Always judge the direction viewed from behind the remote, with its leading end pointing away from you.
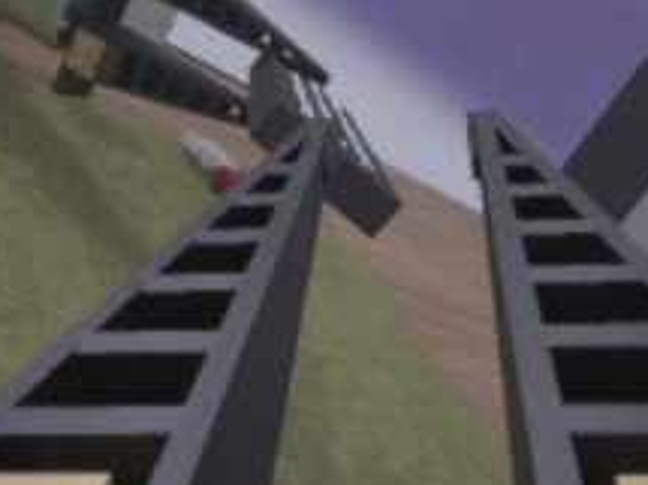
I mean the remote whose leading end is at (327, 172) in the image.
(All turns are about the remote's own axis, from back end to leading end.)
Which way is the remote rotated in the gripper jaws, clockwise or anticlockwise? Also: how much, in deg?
18° anticlockwise

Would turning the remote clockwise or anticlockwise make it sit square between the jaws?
Clockwise
